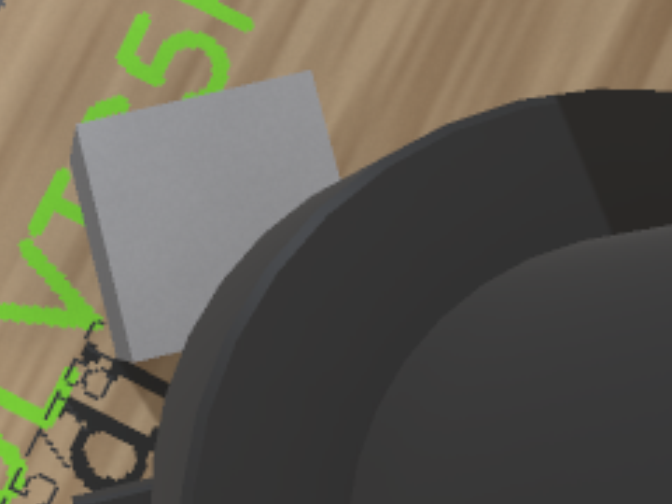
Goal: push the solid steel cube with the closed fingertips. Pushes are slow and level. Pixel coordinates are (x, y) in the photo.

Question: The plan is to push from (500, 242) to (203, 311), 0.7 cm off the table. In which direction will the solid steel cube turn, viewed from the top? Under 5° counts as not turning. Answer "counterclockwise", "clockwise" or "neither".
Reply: clockwise
